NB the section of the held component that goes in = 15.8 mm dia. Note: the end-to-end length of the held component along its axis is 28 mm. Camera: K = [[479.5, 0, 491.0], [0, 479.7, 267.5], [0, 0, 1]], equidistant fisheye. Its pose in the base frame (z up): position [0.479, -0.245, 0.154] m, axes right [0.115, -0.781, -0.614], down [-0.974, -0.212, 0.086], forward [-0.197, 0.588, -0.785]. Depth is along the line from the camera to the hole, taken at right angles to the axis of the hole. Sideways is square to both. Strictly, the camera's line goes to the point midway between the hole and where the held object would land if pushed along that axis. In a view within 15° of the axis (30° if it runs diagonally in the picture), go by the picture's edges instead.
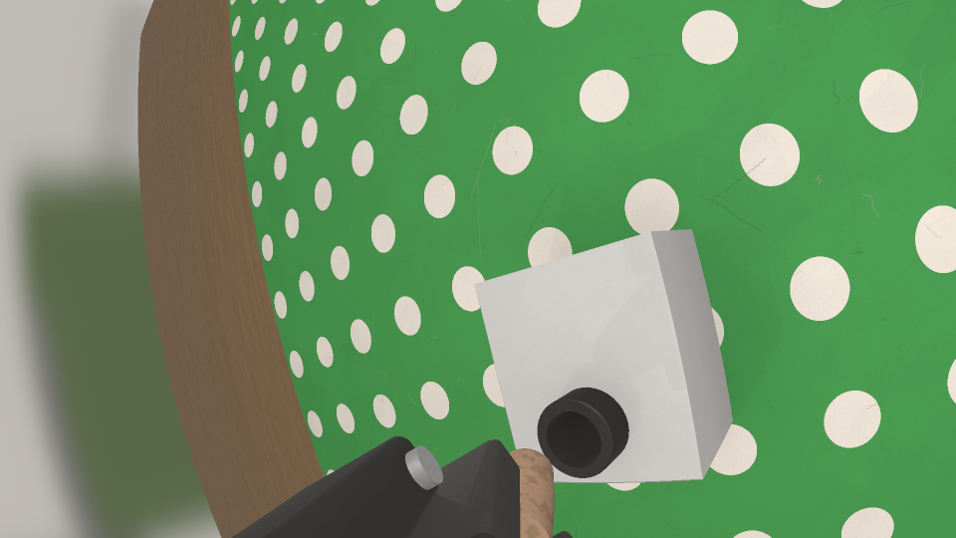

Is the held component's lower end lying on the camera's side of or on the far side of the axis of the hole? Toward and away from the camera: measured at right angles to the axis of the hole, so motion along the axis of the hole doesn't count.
far side
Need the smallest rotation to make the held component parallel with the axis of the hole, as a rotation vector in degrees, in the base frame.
[-26, -4, 0]
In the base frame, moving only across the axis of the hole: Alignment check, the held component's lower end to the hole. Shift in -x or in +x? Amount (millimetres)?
+x, 2.4 mm
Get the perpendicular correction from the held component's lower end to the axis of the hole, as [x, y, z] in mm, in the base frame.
[2.4, -2.4, 0.0]
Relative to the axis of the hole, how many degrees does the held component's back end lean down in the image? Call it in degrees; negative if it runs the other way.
19
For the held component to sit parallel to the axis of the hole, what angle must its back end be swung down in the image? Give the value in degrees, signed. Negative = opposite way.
-19
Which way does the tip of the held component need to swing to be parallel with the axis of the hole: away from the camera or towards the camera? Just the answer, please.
towards
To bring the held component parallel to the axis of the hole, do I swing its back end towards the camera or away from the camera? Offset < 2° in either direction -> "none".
away
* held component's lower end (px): (526, 472)
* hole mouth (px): (573, 440)
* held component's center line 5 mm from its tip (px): (523, 482)
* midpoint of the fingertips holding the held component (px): (511, 518)
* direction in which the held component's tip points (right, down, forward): [0.20, -0.10, 0.98]
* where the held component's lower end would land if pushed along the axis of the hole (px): (563, 444)
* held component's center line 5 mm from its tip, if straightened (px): (513, 481)
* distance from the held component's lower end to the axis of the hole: 3.4 mm
